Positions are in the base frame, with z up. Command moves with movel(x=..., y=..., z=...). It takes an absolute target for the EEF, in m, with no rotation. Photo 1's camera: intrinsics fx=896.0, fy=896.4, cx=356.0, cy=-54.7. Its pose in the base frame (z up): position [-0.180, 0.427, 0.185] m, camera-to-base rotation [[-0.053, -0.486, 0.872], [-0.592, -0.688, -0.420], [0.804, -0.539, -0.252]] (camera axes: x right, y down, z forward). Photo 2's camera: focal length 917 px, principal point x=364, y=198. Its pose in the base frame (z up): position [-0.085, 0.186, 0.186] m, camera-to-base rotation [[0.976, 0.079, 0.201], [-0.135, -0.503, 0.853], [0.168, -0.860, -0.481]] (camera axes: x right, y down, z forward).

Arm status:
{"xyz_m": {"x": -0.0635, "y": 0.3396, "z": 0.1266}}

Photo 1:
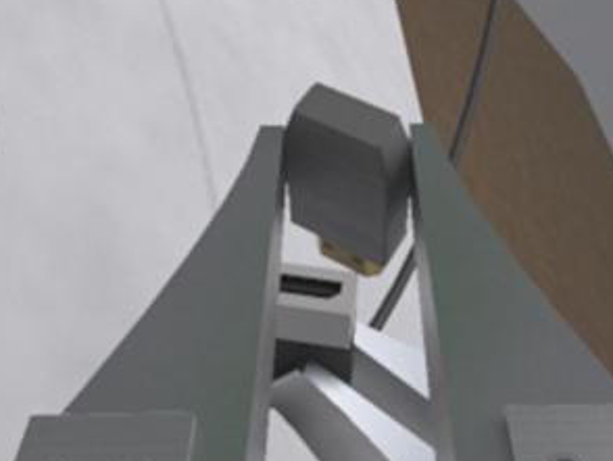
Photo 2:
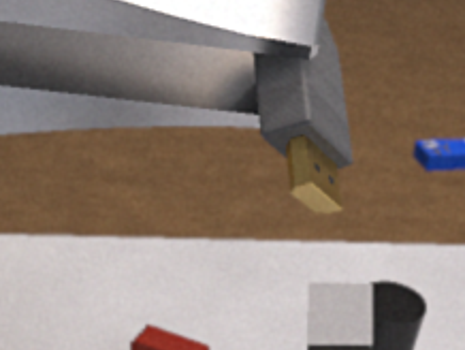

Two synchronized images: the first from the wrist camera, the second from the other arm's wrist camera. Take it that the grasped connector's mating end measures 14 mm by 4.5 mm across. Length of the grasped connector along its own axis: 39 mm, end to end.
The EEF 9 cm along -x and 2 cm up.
movel(x=-0.1535, y=0.3396, z=0.1466)
